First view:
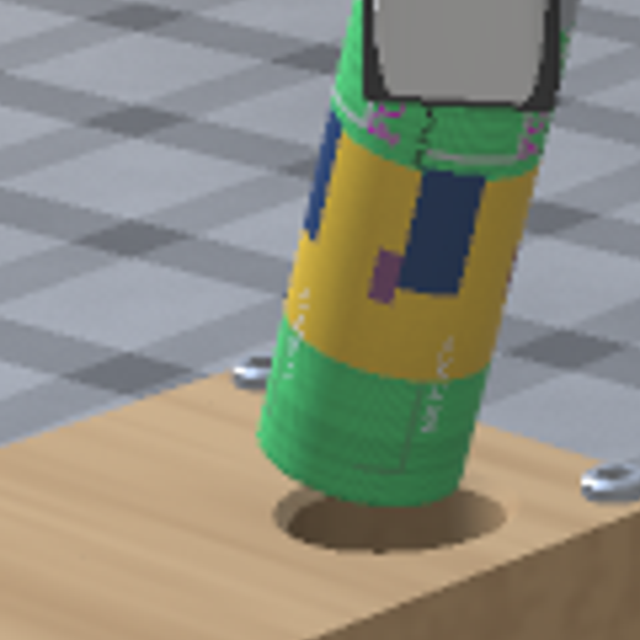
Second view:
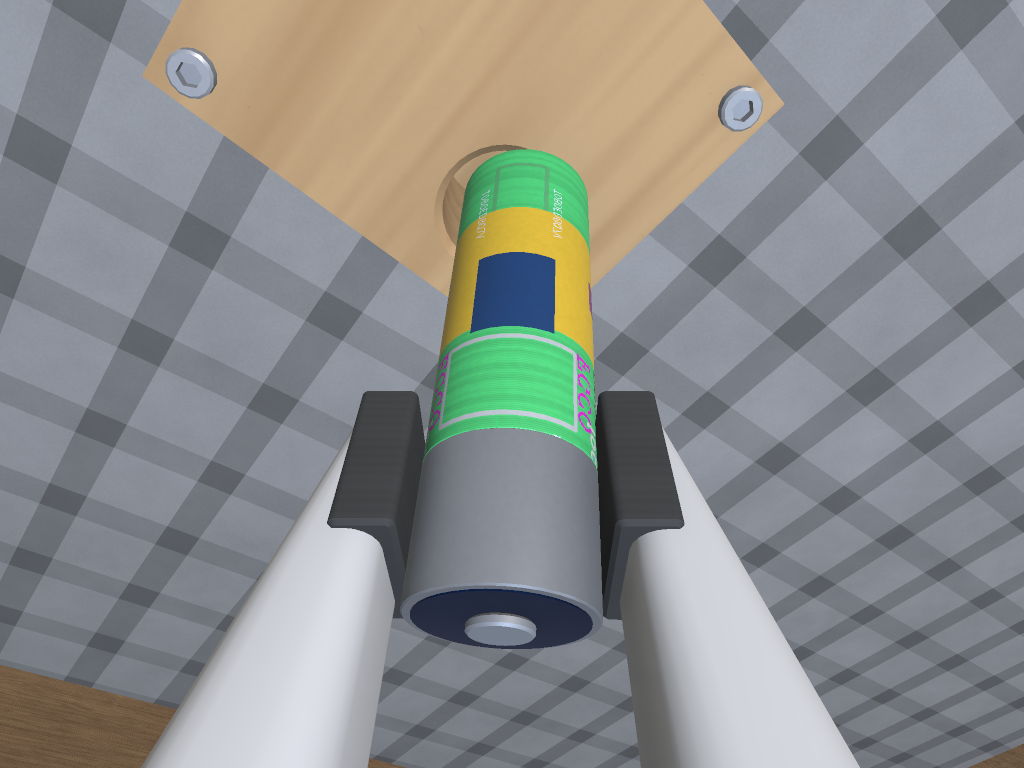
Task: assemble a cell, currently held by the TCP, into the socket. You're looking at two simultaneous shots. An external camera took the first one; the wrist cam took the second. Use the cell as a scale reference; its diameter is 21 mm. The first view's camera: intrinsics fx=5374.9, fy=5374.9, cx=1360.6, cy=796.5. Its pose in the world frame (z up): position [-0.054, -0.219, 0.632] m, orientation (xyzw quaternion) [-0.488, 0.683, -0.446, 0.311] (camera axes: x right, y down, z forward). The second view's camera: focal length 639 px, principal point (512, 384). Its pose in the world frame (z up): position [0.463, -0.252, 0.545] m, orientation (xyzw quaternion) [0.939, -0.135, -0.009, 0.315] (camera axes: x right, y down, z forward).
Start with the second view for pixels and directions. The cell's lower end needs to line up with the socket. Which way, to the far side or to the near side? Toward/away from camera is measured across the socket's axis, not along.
far side

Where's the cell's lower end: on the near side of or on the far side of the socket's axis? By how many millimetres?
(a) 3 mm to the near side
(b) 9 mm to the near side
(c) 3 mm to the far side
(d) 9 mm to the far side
a

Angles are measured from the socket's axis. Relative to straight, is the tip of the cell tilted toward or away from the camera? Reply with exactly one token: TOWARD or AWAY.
TOWARD

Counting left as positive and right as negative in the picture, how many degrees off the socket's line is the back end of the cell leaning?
9°

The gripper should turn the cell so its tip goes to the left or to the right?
So the tip goes to the left.

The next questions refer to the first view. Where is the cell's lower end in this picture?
(359, 456)

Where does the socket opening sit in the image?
(396, 508)

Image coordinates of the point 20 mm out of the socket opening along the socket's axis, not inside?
(383, 321)

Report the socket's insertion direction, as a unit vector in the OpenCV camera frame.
[-0.01, 0.91, 0.41]

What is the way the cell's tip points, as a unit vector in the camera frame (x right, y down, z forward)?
[-0.29, 0.83, 0.48]

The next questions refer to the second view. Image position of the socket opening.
(503, 215)

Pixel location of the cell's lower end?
(525, 203)

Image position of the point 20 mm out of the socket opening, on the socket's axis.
(510, 265)

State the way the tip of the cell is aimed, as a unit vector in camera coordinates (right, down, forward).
[0.05, -0.79, 0.61]

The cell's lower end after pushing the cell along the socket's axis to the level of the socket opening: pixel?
(523, 194)

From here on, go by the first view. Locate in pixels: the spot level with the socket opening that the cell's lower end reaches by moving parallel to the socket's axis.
(362, 496)

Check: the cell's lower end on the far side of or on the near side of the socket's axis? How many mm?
far side, 4 mm
